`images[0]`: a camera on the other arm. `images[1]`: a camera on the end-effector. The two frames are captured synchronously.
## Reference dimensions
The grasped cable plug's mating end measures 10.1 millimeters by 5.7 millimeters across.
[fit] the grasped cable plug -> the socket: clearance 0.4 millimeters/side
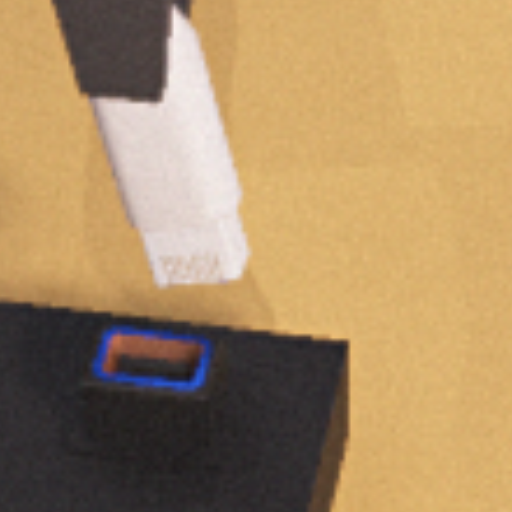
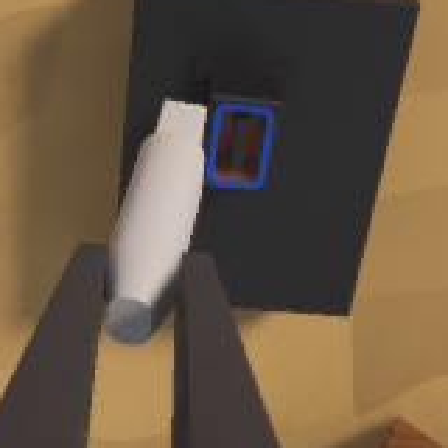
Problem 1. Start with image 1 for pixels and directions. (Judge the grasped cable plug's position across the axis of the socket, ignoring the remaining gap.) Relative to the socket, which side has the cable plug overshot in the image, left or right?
Right
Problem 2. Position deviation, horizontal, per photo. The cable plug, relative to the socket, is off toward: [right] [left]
Right
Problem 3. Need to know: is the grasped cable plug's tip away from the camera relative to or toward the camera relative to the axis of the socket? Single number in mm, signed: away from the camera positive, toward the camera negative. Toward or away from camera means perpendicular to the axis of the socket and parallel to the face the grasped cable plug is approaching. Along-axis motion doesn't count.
7
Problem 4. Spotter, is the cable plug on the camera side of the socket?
No
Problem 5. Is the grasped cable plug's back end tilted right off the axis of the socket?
No
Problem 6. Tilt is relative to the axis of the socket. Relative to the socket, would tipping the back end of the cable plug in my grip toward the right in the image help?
Yes
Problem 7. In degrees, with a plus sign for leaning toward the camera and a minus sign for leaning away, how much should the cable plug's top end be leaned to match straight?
+12.0°
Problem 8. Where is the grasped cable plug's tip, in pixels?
[203, 270]
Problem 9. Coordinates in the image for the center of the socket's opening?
[153, 358]
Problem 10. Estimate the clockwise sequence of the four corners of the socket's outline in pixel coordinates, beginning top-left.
[113, 333], [205, 343], [194, 384], [100, 372]
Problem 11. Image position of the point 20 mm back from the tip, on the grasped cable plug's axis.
[156, 116]
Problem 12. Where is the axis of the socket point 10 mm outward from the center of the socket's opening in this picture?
[147, 294]
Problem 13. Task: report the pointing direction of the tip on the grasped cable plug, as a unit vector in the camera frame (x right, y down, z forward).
[0.23, 0.74, 0.63]
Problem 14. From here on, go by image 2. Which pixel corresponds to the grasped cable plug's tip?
[182, 132]
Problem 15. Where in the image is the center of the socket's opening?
[240, 147]
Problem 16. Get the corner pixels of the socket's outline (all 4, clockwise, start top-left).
[222, 109], [268, 114], [257, 183], [212, 179]
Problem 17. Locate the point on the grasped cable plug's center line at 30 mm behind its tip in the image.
[137, 293]
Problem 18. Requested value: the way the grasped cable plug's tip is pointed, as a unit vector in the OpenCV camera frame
[0.16, -0.71, 0.69]
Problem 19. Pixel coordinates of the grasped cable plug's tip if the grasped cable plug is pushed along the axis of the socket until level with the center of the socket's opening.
[182, 113]
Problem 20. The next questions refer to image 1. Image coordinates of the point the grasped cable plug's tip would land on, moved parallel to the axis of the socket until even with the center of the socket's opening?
[205, 310]
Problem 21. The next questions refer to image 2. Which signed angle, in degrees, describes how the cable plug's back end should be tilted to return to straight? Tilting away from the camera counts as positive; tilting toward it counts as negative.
-12.6°
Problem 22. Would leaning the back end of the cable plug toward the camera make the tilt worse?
No
